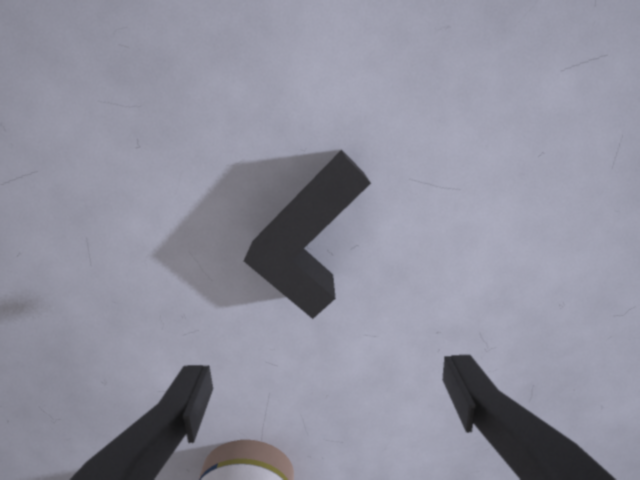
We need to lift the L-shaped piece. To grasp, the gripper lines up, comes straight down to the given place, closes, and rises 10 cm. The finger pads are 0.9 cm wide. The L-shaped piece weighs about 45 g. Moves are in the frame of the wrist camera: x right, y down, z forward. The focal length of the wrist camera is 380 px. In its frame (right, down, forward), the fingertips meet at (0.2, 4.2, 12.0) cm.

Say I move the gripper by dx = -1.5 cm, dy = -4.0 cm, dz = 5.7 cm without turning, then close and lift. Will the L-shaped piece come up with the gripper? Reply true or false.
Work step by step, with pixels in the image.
Open fingertips: (215, 246) and (371, 240)
Their height above the table: 3.5 cm
Way in: clear.
Between the pads: nothing. They close 0.6 cm short of it.
Answer: false
